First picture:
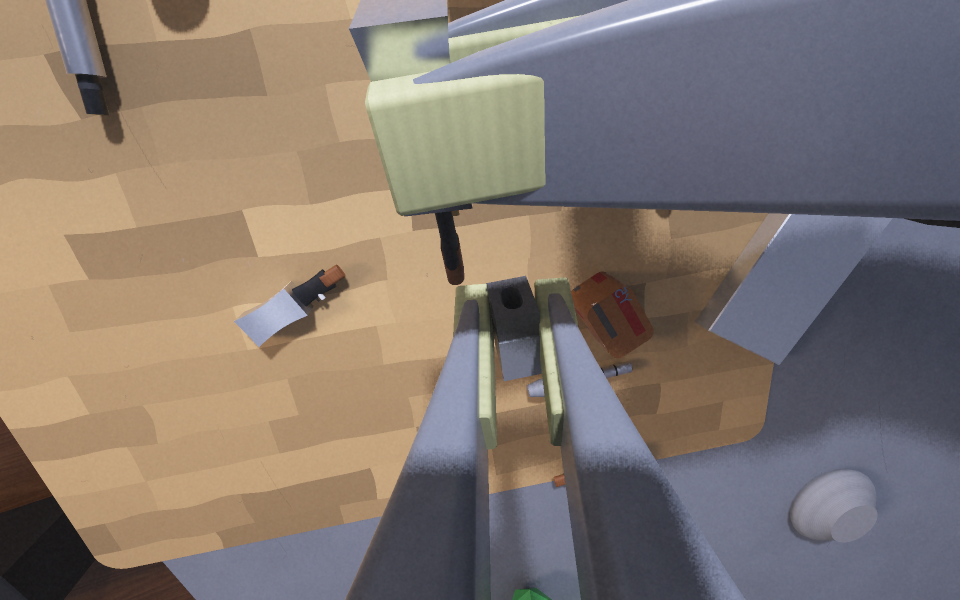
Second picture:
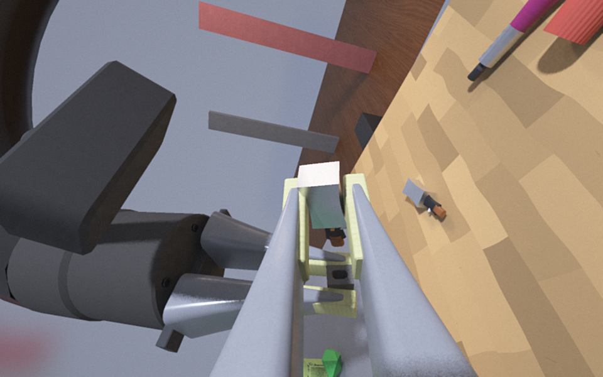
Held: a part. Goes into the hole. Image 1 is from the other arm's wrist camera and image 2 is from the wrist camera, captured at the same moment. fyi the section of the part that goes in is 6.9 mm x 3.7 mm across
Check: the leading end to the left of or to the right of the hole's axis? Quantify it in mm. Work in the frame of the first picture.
11.9 mm left
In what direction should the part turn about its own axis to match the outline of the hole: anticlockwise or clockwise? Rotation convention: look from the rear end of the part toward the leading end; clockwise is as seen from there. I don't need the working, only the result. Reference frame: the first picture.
anticlockwise
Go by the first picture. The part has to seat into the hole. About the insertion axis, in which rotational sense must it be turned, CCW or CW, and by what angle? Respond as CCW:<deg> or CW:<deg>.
CCW:6
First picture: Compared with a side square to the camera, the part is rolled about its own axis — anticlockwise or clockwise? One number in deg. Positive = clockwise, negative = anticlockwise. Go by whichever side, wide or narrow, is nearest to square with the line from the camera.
6
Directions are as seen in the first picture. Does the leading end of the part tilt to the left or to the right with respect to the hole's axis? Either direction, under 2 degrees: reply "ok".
ok
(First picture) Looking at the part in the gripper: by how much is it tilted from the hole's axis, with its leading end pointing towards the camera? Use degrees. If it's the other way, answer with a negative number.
-8
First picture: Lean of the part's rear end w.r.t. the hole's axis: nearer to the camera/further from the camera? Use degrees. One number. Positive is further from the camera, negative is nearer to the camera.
-8
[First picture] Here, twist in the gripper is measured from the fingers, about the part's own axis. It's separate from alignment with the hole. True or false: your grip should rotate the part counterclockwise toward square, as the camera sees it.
True
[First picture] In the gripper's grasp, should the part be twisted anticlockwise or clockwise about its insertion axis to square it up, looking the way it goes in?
Anticlockwise
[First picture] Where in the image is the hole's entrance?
(511, 296)
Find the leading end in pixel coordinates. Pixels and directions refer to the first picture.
(456, 274)
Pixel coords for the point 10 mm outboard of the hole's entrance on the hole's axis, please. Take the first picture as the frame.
(508, 263)
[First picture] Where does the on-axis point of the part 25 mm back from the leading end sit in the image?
(436, 176)
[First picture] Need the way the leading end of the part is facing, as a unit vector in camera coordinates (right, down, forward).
[0.09, 0.64, 0.77]
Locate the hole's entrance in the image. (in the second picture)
(339, 274)
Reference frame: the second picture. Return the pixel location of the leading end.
(337, 243)
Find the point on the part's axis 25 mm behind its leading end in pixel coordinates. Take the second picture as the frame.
(329, 214)
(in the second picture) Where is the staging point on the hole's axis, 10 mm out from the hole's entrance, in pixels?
(339, 265)
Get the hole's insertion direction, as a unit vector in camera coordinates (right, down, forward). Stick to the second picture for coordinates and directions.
[0.11, 0.68, 0.72]
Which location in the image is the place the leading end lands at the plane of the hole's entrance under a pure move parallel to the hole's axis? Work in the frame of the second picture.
(338, 253)
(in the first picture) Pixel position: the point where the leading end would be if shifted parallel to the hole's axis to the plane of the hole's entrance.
(462, 305)
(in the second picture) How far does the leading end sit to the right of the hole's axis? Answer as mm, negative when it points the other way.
-0.7
